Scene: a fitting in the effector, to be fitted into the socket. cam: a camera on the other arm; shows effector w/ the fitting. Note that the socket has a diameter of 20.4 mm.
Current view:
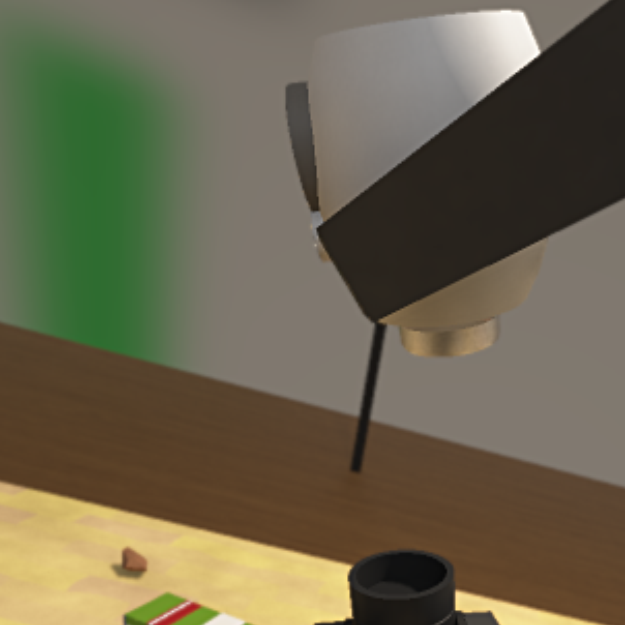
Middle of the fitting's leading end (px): (451, 339)
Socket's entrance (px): (401, 572)
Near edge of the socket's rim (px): (400, 595)
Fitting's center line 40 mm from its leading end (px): (421, 53)
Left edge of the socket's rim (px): (356, 574)
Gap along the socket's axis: 47 mm
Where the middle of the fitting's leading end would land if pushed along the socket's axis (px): (453, 560)

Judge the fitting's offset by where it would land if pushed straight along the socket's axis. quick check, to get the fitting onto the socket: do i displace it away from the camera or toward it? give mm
toward the camera, 5 mm

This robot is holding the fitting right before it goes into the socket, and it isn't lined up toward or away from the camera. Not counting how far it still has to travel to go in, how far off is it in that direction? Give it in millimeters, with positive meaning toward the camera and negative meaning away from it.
-5 mm

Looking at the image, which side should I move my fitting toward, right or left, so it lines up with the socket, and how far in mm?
Left, 12 mm

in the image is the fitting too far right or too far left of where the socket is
too far right

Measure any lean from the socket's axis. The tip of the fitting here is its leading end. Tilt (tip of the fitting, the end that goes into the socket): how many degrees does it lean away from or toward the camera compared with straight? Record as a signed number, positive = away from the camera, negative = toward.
12°

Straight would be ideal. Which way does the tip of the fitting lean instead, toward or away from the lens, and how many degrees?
Away from the lens, 12°
